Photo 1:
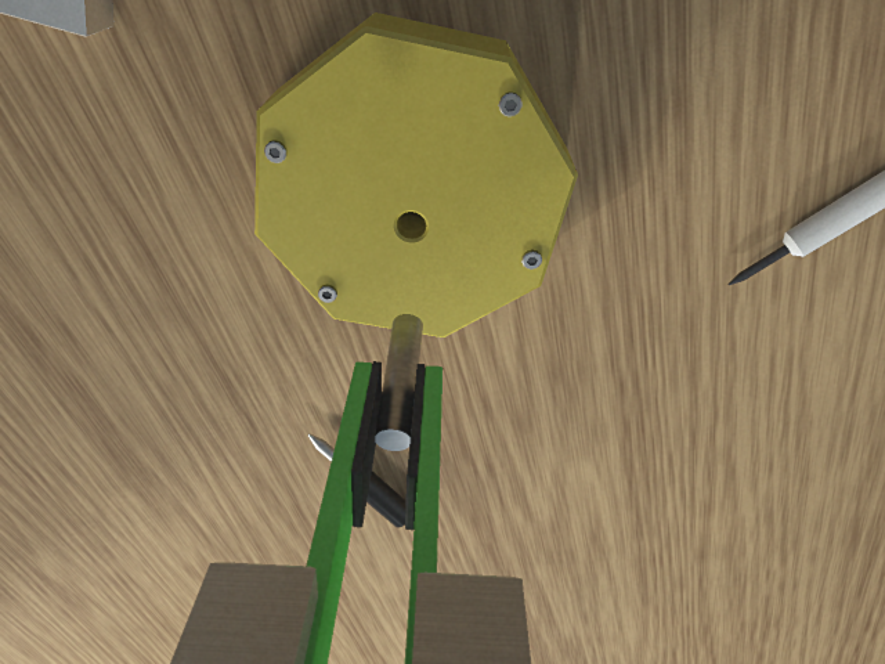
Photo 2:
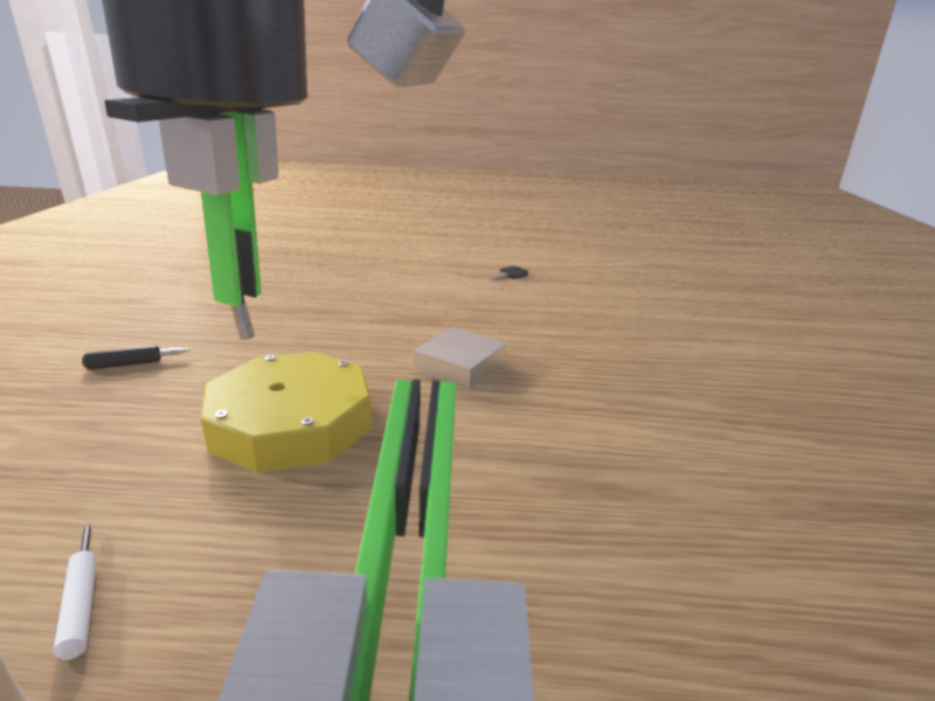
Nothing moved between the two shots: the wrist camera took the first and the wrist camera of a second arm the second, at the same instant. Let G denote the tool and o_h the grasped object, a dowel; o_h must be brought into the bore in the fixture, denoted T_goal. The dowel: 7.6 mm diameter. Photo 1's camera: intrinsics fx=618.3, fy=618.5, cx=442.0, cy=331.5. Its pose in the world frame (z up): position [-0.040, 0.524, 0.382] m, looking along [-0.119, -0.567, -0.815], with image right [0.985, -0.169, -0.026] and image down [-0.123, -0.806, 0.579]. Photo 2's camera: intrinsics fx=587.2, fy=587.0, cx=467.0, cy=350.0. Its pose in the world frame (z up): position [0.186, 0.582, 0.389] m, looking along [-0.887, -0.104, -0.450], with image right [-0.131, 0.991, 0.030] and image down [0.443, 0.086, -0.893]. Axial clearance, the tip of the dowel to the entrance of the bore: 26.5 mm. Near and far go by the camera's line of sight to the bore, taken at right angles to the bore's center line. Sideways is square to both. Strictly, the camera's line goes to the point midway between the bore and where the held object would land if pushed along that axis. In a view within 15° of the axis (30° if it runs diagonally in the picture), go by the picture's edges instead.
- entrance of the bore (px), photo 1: [411, 226]
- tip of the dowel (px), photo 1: [407, 325]
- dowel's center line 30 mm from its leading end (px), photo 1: [395, 425]
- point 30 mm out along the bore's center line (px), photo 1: [402, 284]
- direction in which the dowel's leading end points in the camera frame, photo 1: [0.05, -0.71, 0.70]
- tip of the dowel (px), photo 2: [247, 337]
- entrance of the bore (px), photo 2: [277, 386]
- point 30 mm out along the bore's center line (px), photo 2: [270, 334]
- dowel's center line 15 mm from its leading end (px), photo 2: [239, 309]
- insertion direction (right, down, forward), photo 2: [-0.03, 0.89, 0.45]
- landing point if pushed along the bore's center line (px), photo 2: [254, 382]
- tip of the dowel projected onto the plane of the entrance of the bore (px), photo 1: [414, 271]
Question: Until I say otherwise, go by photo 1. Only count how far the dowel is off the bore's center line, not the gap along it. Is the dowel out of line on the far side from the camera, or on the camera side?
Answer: On the far side from the camera, 13 mm.
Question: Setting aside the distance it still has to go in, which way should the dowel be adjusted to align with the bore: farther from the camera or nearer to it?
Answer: Nearer
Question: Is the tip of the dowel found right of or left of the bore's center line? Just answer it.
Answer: right
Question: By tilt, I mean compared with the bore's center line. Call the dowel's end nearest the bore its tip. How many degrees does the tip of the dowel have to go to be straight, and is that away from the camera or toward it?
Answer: 10°, away from the camera
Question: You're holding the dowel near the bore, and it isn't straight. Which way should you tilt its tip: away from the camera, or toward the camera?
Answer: away
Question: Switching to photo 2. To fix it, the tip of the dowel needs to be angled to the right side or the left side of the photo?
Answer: It needs to be angled to the left side.
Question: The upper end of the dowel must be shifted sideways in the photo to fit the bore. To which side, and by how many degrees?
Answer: Right, 7°
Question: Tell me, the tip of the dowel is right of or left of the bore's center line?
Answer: left
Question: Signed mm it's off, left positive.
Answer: 11 mm
